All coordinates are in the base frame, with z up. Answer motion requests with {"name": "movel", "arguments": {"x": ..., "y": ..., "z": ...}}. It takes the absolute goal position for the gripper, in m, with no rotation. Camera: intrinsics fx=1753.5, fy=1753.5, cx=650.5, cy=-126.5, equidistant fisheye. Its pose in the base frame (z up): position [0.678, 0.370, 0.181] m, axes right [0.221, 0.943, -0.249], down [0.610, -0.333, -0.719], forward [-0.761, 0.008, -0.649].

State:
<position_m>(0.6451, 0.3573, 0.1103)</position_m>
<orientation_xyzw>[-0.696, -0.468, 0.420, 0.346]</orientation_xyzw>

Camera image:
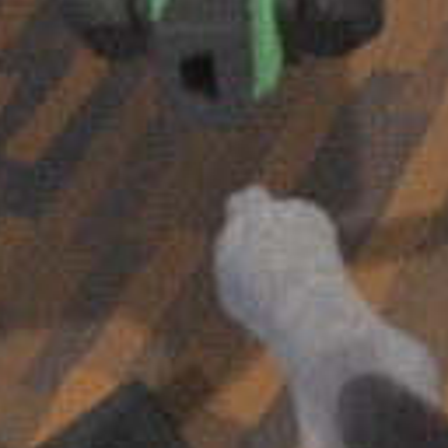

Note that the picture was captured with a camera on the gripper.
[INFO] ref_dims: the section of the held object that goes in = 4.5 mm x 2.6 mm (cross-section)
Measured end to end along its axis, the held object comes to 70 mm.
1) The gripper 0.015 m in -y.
{"name": "movel", "arguments": {"x": 0.6451, "y": 0.3423, "z": 0.1103}}
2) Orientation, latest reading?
[-0.696, -0.468, 0.420, 0.346]
